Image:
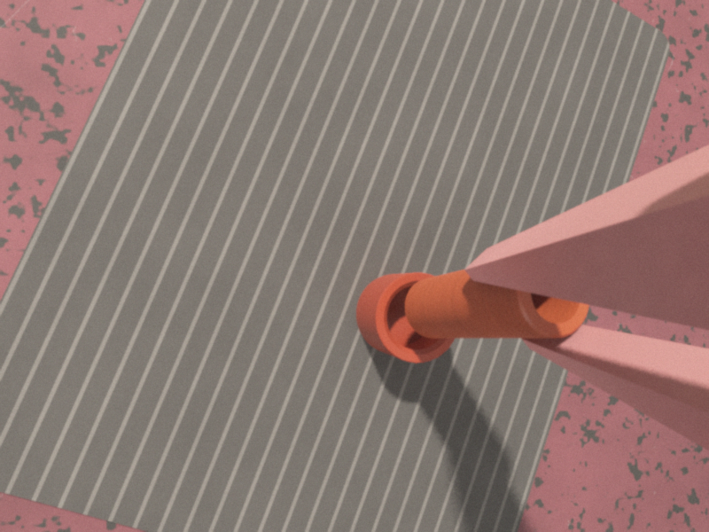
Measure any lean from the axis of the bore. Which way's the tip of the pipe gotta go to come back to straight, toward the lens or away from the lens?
Away

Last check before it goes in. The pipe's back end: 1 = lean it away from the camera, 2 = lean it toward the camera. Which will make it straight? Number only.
2

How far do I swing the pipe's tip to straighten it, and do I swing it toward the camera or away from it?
3°, away from the camera

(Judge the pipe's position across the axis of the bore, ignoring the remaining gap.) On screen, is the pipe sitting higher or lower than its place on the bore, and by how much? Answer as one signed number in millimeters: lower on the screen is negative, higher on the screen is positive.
+5.0 mm

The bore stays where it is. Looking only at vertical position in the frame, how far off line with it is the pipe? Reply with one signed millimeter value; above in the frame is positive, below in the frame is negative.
+5.0 mm

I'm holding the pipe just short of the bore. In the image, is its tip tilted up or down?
Down

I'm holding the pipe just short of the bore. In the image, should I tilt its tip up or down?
Up

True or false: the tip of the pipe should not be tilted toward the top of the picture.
False

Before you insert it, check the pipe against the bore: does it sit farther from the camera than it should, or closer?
Farther

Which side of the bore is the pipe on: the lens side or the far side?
the far side

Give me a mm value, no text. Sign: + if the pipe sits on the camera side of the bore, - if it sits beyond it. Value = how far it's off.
-1.1
